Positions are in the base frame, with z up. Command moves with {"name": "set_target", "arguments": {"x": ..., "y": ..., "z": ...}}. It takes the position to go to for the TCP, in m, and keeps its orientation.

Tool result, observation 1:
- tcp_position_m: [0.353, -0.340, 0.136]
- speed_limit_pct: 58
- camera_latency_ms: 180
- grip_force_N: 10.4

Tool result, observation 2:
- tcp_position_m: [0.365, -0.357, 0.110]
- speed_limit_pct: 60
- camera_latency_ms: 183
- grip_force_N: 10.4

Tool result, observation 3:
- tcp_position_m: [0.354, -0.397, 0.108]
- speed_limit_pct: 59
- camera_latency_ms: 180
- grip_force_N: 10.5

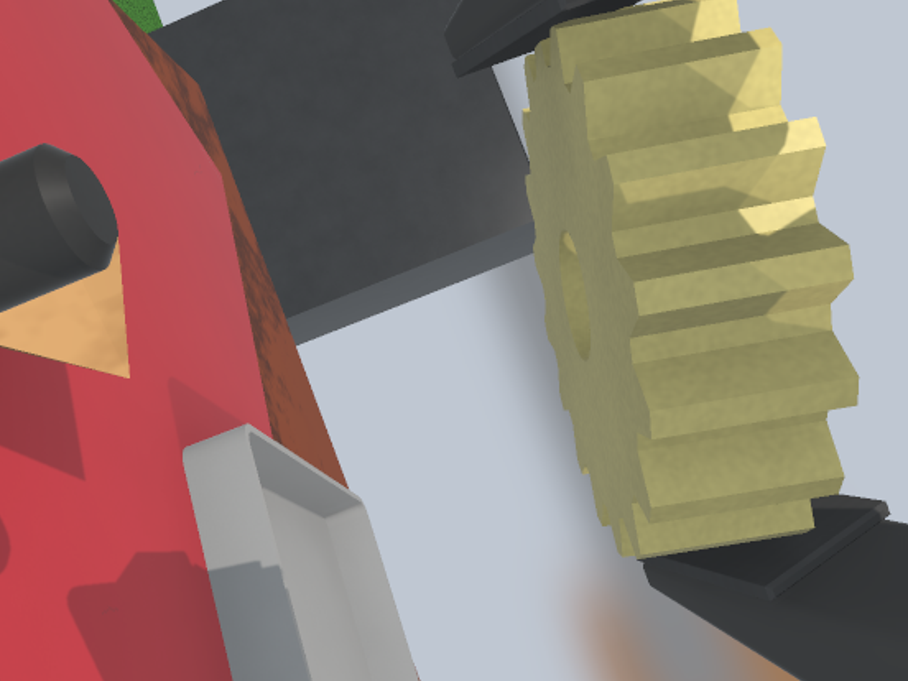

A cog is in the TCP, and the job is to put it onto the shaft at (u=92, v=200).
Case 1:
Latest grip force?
10.5 N
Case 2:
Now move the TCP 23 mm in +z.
{"name": "set_target", "arguments": {"x": 0.354, "y": -0.397, "z": 0.131}}
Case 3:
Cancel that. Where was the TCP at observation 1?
[0.353, -0.340, 0.136]
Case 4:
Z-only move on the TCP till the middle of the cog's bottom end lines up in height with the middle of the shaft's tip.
{"name": "set_target", "arguments": {"x": 0.354, "y": -0.397, "z": 0.066}}
